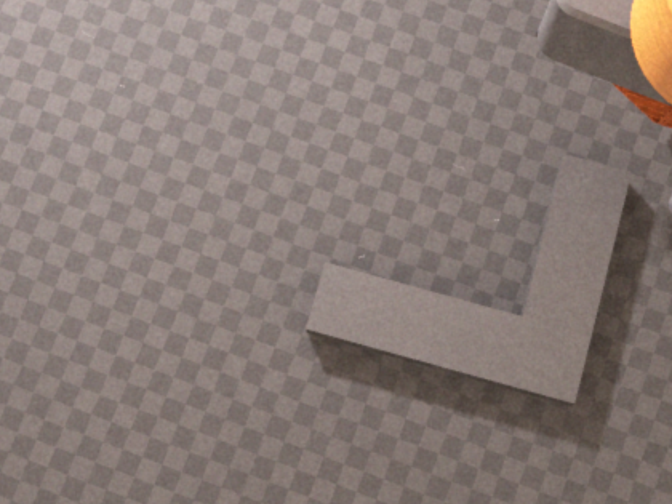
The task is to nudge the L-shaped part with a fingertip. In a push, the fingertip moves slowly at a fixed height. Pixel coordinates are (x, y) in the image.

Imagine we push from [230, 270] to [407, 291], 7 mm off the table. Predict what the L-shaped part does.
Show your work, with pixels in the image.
In the image, it goes mostly right.
The center of mass is at [497, 299].
The push's line passes through the center of mass.
Pushing right, through the center of mass, slides it with almost no turn.
Answer: It slides along with almost no turn.
